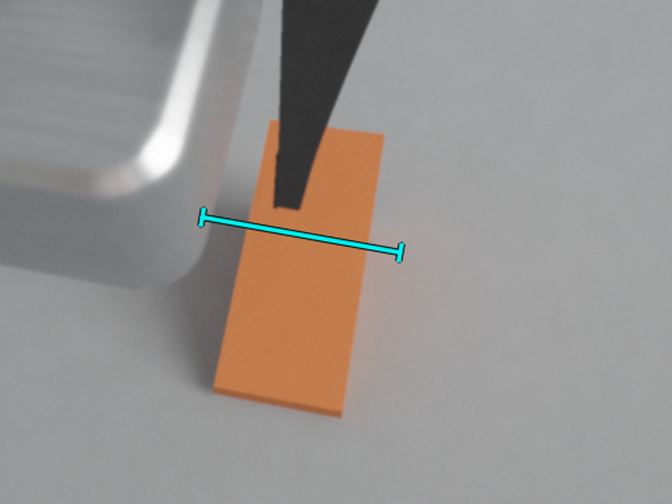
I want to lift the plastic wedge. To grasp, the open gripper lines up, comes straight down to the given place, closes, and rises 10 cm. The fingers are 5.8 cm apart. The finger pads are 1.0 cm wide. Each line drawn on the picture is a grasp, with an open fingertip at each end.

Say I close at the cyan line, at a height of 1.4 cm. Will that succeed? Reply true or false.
true
